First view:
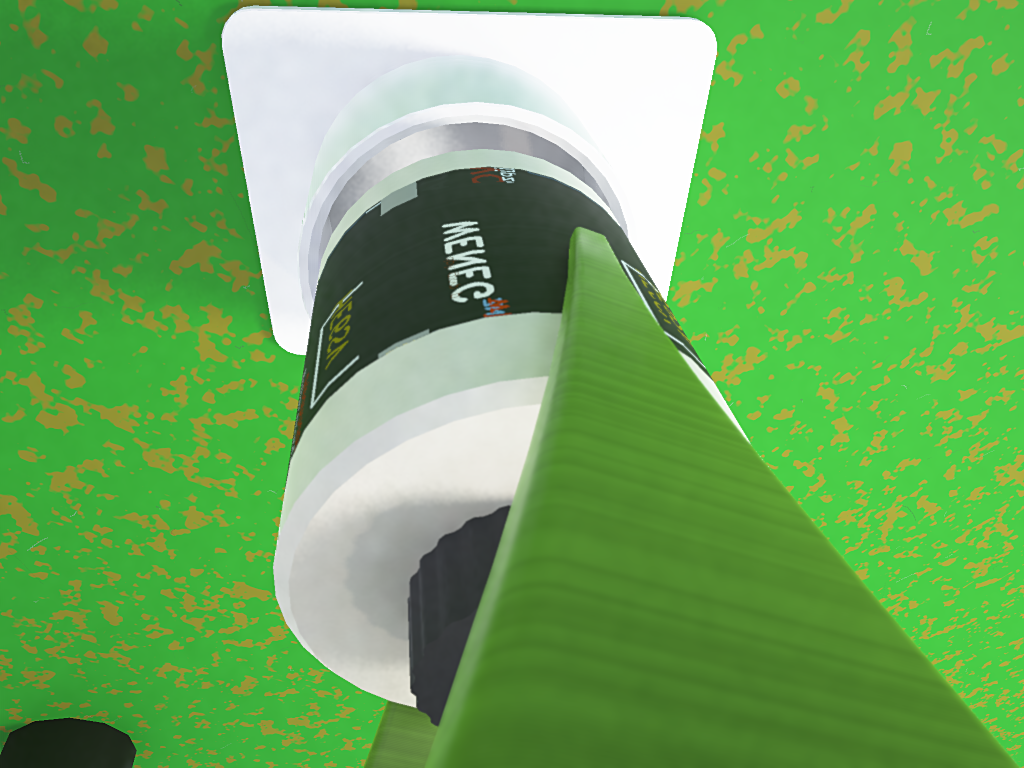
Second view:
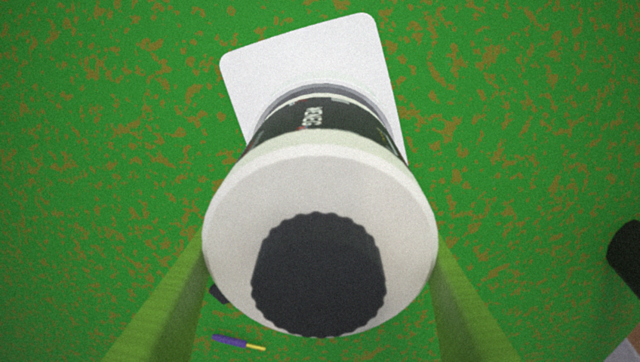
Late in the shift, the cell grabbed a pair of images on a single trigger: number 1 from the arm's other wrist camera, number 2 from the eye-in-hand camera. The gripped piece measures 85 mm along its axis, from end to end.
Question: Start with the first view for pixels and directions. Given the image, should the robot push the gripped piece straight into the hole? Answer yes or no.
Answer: Yes. It's lined up and straight, so guide it straight in.

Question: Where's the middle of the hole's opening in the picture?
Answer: [473, 278]

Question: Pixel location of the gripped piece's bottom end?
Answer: [478, 300]

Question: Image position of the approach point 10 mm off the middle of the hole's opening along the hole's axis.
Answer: [478, 301]

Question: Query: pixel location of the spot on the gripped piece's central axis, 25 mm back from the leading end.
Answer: [492, 370]

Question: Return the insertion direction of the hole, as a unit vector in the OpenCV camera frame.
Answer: [-0.14, -0.60, 0.79]

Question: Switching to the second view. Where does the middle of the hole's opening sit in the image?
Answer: [322, 156]

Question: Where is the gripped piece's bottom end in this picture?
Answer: [322, 163]

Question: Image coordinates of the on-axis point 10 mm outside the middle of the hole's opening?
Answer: [322, 163]

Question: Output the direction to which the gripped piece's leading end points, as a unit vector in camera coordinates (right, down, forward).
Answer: [0.01, -0.42, 0.91]

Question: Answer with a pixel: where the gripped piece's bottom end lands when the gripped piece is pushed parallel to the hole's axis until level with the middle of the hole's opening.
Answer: [322, 156]

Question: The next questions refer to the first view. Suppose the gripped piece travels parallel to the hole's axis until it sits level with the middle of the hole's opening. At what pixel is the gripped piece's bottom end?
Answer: [473, 278]

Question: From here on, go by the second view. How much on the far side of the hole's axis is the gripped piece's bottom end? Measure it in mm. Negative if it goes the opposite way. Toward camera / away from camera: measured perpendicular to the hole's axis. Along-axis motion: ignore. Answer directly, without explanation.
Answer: 0
